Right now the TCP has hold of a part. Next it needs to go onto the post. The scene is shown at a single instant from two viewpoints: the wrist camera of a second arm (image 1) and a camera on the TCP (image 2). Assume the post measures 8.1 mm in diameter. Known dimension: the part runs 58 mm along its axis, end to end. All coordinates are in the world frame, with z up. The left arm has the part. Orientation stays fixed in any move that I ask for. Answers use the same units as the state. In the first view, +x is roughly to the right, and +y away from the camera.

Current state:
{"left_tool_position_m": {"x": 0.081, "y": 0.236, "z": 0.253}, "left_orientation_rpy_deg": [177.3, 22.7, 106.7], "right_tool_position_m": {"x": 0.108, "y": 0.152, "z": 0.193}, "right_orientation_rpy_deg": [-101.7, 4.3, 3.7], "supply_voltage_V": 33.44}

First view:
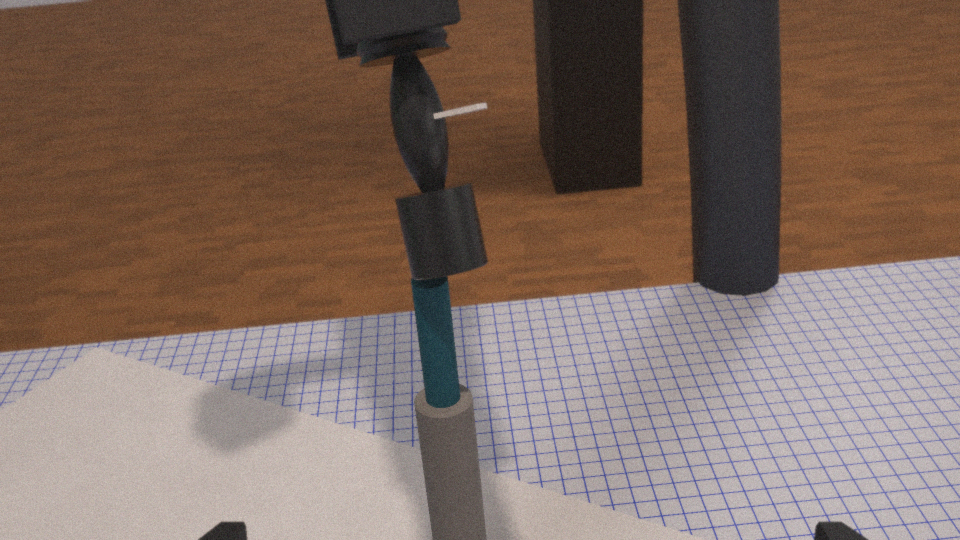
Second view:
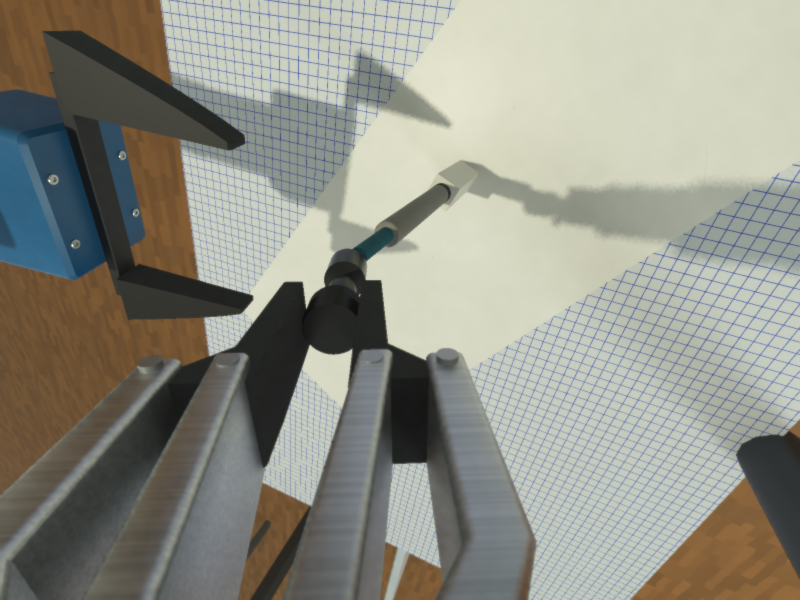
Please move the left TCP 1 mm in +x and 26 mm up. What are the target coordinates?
{"x": 0.082, "y": 0.236, "z": 0.279}
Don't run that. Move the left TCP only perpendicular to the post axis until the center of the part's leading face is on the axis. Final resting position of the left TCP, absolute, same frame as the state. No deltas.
{"x": 0.076, "y": 0.238, "z": 0.253}
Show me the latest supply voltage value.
33.44 V
